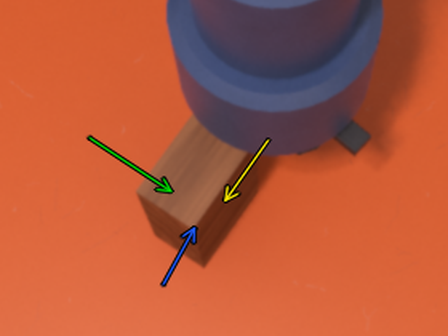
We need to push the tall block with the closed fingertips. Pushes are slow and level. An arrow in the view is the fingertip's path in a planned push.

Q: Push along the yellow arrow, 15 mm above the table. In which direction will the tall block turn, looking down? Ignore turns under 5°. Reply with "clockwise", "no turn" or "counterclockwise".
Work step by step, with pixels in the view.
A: The push goes from [268, 140] to [225, 200].
In the view, it goes mostly down.
The center of mass is at [202, 191]. Projected to the push's height, it's at [205, 205].
The push's line passes right of the center of mass.
Pushing down, right of the center of mass, turns it clockwise.
Answer: clockwise
